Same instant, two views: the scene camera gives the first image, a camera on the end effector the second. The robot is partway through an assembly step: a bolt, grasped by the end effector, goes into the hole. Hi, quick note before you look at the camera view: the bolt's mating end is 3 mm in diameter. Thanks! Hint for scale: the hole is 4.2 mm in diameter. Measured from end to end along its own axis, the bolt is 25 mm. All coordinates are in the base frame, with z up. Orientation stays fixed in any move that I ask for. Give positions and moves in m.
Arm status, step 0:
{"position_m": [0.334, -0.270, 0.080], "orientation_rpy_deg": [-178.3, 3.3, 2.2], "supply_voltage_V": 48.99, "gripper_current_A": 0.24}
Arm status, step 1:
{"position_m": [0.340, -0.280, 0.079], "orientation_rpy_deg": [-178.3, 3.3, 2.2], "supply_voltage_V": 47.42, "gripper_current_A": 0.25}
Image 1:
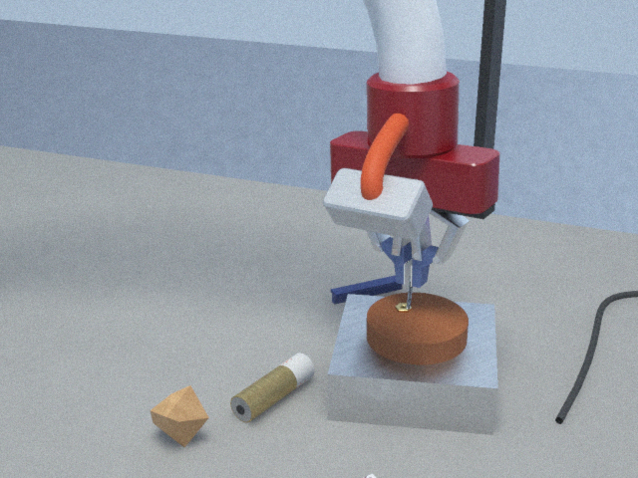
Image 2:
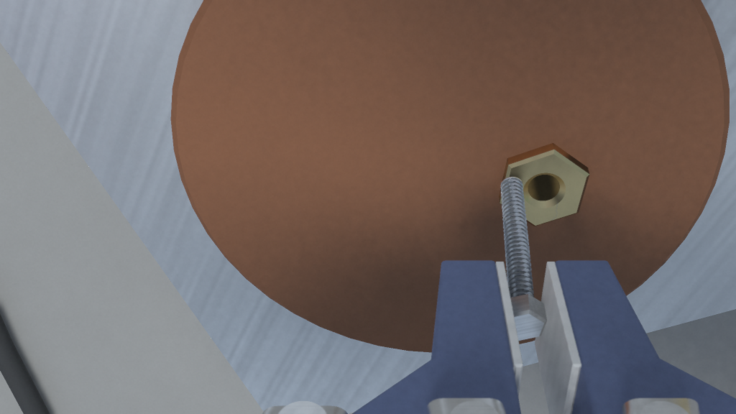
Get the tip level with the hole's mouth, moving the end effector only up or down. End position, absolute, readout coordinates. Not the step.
[0.340, -0.280, 0.079]
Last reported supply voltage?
47.42 V
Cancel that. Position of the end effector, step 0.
[0.334, -0.270, 0.080]
